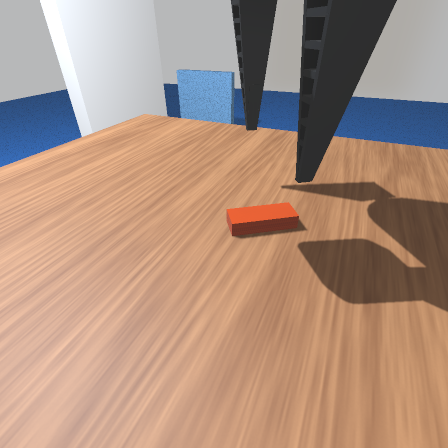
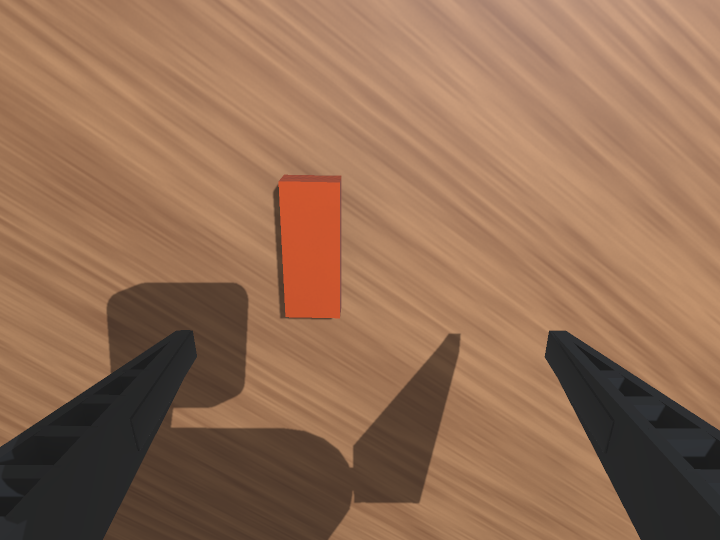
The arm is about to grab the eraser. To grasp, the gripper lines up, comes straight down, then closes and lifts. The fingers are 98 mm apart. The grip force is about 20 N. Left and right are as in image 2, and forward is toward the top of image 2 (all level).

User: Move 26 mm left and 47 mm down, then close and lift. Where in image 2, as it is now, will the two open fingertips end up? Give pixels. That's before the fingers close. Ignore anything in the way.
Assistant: (169, 275) and (431, 275)

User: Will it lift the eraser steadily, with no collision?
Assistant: Yes
